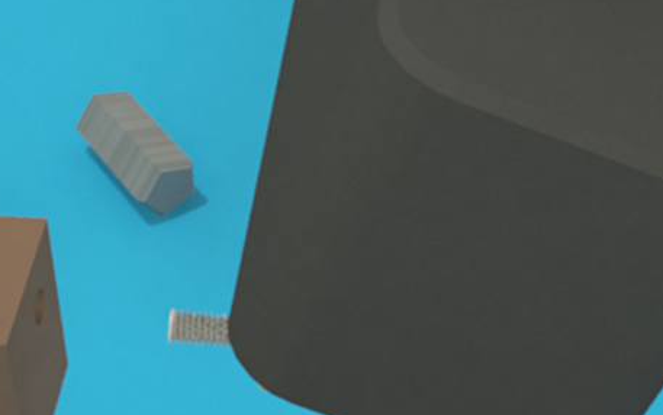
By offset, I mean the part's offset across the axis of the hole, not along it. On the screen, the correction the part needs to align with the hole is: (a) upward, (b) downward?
(a) upward
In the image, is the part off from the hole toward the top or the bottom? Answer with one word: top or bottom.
bottom
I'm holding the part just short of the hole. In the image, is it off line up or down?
down
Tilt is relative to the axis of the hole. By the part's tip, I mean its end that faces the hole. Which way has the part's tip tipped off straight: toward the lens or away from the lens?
Toward the lens, by 5.1°.
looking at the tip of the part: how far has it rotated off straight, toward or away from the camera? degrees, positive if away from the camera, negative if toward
-5.1°
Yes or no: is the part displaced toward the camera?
Yes
